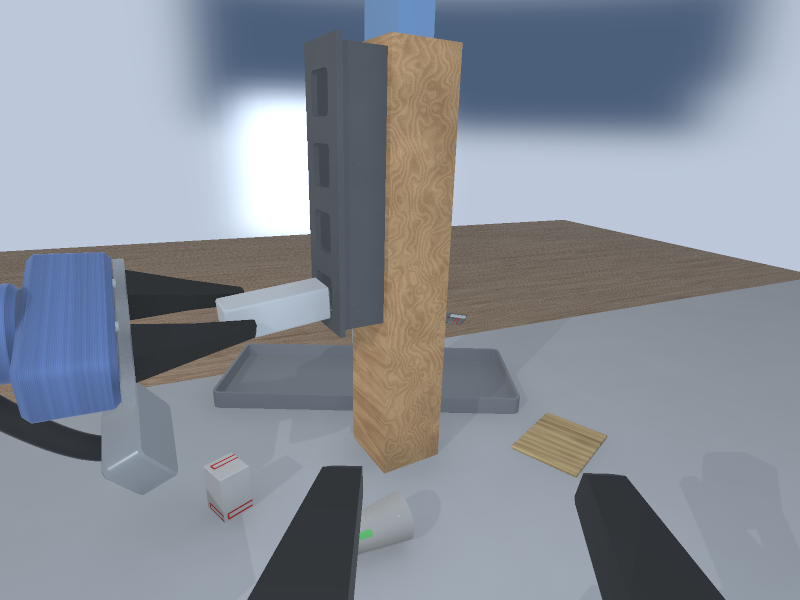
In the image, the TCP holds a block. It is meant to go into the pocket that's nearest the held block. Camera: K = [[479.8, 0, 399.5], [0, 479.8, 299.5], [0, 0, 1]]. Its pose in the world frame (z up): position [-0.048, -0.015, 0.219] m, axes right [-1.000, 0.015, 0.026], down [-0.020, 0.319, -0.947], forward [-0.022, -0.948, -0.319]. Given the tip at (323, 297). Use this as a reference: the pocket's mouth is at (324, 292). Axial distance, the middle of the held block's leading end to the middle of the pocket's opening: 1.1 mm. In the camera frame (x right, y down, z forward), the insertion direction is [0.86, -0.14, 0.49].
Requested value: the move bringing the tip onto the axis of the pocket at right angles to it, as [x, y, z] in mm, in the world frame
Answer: [0.6, -1.1, 2.9]
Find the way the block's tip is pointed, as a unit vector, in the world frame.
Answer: [-0.85, -0.52, 0.08]
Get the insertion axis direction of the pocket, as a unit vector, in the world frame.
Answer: [-0.87, -0.50, 0.00]
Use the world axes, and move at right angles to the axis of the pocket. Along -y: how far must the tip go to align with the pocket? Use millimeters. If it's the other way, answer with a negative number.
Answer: 1.1
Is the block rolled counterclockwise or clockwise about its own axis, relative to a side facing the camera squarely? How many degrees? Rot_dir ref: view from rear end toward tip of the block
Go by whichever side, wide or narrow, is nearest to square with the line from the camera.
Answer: Clockwise, 25 degrees
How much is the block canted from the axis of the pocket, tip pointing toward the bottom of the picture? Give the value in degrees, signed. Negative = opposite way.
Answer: -5
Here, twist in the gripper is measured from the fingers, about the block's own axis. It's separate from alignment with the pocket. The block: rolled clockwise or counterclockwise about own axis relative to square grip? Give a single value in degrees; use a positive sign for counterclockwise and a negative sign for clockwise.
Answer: 17
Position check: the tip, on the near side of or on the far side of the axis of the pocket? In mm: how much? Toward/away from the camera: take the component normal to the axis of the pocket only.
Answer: Near side, 0.2 mm
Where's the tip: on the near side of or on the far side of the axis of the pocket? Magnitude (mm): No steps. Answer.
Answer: Near side, 0.2 mm
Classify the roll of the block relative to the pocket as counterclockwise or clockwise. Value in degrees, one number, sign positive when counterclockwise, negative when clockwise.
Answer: -4
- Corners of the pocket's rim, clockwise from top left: (316, 269), (331, 278), (332, 316), (317, 304)
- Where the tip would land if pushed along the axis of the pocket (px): (325, 297)
